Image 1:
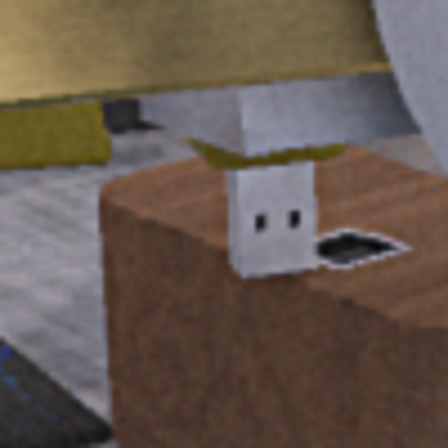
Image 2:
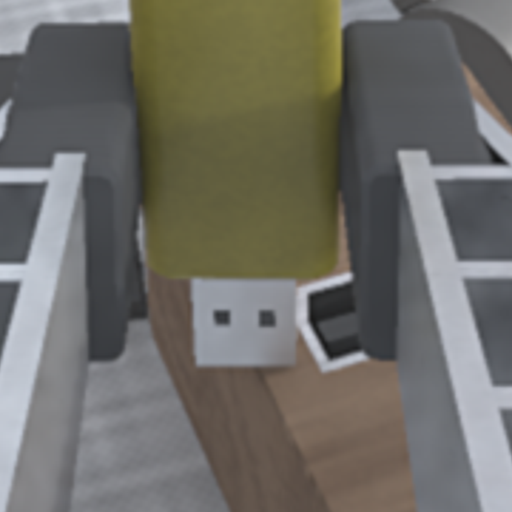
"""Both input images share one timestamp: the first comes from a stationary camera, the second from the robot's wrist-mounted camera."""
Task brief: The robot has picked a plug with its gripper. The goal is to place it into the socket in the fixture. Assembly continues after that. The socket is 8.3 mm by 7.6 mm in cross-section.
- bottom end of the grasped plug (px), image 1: (269, 263)
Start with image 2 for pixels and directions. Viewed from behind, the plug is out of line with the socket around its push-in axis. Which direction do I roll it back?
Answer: Counterclockwise
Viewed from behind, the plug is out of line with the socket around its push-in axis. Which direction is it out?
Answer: Clockwise
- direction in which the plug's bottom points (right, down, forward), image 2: [0.02, 0.81, 0.59]
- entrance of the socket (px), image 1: (347, 248)
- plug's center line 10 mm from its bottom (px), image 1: (266, 168)
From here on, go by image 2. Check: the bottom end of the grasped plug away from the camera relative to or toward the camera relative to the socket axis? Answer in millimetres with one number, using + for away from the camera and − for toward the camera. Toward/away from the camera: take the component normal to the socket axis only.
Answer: -2
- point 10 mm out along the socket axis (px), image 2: (359, 227)
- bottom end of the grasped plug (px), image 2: (247, 333)
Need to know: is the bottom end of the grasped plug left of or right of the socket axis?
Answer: left
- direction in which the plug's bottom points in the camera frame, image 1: [0.01, 0.84, 0.54]
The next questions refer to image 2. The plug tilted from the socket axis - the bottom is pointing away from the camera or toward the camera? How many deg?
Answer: 0.0 deg
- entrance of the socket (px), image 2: (357, 315)
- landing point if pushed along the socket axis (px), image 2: (247, 334)
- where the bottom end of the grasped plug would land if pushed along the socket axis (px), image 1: (269, 265)
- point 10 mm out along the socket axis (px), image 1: (344, 153)
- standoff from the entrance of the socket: 0 mm
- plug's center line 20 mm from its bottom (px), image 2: (242, 150)
